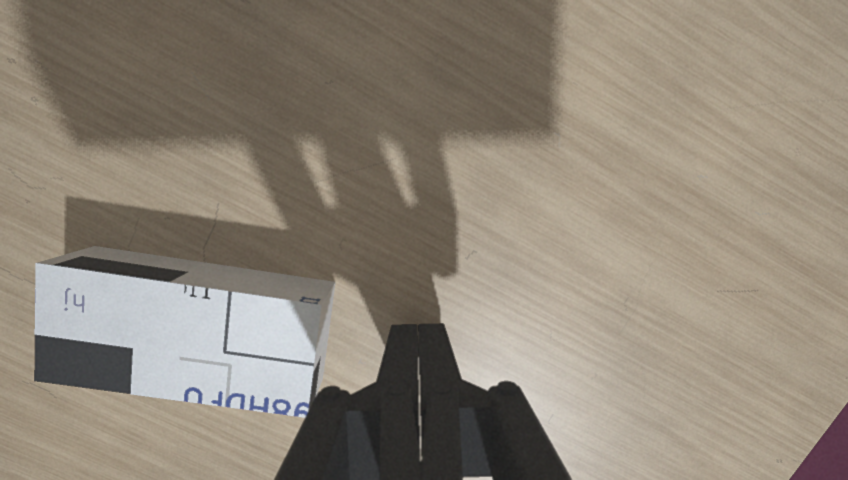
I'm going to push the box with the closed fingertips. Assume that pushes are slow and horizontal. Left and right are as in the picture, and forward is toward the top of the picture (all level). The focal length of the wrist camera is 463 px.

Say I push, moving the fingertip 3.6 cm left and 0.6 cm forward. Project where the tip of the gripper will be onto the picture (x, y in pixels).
[309, 333]

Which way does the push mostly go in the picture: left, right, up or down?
left

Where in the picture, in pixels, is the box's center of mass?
[195, 328]

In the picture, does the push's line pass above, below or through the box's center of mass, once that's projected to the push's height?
Through it

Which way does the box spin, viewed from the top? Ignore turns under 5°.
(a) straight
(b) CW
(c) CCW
a

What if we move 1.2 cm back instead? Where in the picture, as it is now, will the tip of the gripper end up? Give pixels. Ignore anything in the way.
[418, 380]
